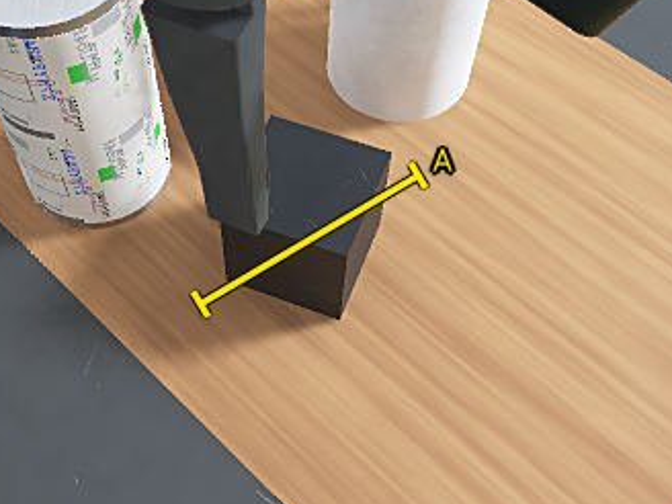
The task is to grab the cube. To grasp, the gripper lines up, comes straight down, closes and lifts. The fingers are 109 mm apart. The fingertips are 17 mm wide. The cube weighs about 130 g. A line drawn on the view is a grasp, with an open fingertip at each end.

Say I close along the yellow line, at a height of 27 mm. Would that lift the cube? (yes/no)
yes
